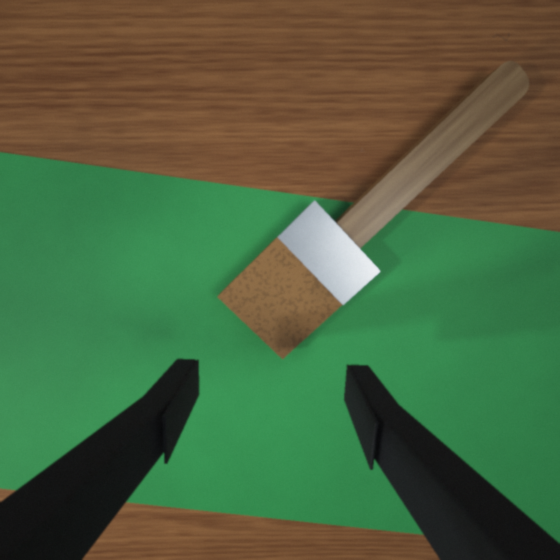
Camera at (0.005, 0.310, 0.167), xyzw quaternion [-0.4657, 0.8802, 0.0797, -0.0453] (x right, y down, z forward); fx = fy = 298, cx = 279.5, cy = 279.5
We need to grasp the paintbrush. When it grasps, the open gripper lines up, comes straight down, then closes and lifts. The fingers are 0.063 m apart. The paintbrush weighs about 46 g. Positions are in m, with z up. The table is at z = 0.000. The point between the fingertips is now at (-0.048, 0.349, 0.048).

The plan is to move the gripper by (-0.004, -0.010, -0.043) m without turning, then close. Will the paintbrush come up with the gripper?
No

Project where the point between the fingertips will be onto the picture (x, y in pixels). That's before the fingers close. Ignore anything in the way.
(291, 337)

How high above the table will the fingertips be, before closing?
0.005 m

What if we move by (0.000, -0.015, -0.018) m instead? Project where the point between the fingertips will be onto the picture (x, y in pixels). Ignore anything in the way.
(297, 344)
